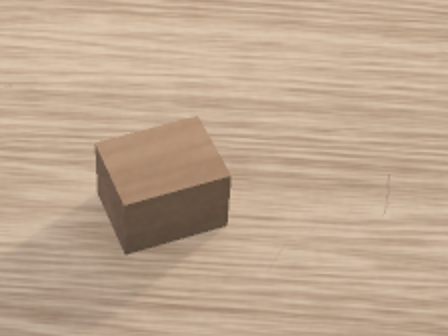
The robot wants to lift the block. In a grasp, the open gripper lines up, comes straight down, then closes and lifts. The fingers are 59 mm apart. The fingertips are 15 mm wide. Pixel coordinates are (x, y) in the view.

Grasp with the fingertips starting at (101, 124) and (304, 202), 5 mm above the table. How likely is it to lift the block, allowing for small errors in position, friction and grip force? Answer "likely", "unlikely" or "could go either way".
unlikely
